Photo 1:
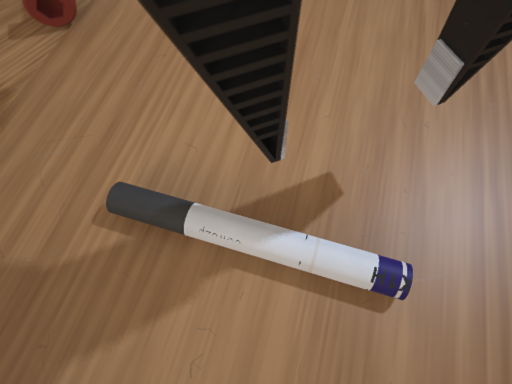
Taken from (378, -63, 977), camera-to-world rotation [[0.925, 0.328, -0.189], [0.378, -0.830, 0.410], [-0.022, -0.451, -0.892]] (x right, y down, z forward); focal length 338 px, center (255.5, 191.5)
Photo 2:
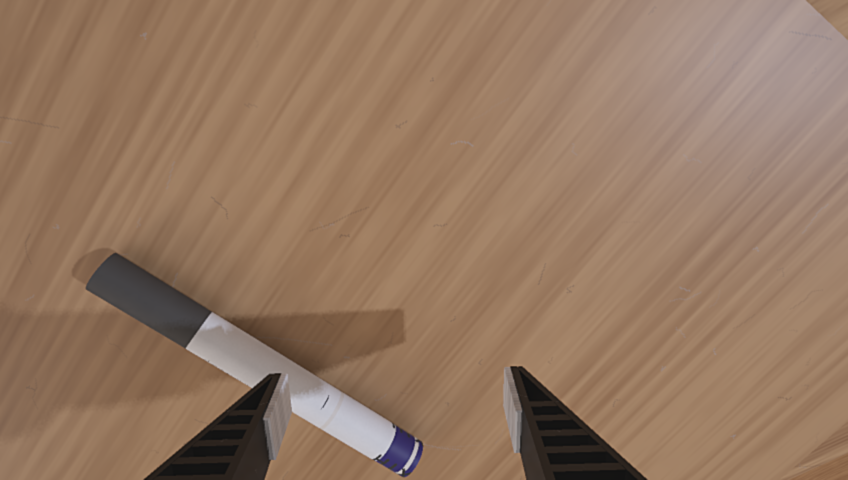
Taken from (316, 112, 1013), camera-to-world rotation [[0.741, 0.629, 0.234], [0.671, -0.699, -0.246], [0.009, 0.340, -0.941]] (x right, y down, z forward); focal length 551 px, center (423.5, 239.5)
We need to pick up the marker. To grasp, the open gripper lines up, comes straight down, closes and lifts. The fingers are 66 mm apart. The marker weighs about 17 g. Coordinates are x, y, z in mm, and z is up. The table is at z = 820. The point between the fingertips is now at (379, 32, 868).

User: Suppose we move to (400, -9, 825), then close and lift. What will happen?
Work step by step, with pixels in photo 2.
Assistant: Open fingertips: (293, 423) and (454, 418)
Their height above the table: 5 mm
Way in: clear.
The fingers overlap it by 11 mm from their tips.
Width at the pads: 44 mm
Once gripped, the pads press on it head-on.
Weight: about 17 g
Center of mass: (266, 370), 43 mm horizontally from the middle of where it's gripped
The pads can hold that.
Answer: It's held firmly, and lifts cleanly.

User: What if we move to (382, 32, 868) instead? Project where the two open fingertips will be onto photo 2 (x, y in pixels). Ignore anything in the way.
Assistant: (298, 398) and (510, 391)
